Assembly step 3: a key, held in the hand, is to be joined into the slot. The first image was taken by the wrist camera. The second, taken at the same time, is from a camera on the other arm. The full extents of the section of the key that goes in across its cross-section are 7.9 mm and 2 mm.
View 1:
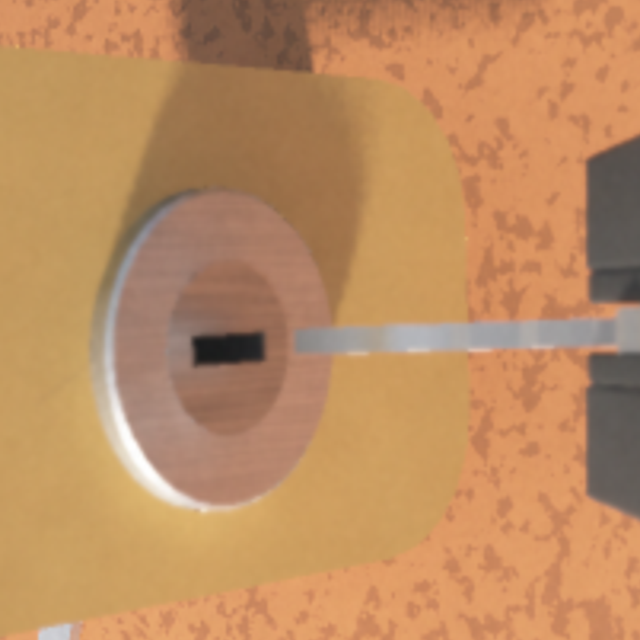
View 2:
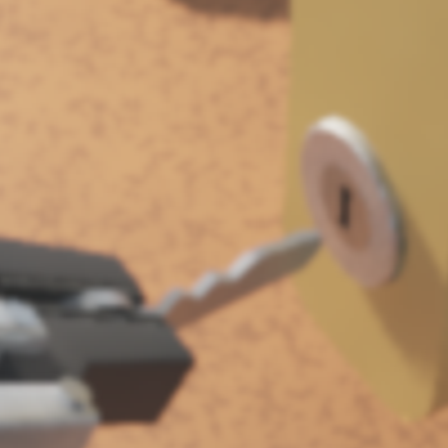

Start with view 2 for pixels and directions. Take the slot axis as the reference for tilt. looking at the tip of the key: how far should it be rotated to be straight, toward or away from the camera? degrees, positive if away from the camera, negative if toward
+2°
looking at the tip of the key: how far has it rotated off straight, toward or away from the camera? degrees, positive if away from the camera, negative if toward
-2°
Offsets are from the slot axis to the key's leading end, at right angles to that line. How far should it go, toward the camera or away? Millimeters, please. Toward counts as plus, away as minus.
+3 mm
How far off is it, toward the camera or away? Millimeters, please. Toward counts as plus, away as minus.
-3 mm
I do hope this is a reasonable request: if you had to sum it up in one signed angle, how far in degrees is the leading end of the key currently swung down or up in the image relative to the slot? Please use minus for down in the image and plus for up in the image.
+3°
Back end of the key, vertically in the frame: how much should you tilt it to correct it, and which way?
3°, up
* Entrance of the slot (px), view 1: (229, 349)
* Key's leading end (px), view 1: (304, 341)
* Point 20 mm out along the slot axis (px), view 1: (422, 351)
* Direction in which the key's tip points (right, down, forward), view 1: [-0.79, 0.03, 0.61]
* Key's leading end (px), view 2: (318, 238)
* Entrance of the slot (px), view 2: (345, 207)
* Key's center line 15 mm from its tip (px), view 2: (233, 280)
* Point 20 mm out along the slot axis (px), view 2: (229, 255)
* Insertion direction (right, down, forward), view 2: [0.88, -0.38, 0.28]
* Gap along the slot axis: 5 mm
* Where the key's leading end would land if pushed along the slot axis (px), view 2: (345, 227)
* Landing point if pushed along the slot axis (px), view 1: (261, 341)
